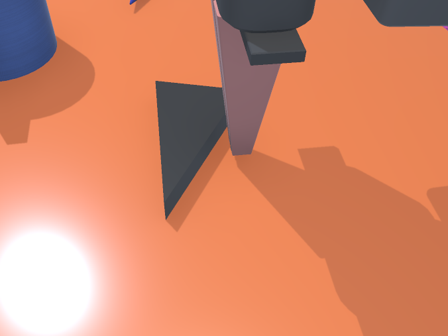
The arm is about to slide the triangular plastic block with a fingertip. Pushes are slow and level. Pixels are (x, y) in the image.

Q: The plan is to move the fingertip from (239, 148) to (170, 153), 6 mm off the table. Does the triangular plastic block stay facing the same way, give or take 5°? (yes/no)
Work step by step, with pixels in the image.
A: In the image, it goes mostly left.
The center of mass is at (188, 127).
The push's line passes below the center of mass.
Pushing left, below the center of mass, turns it clockwise.
Answer: no
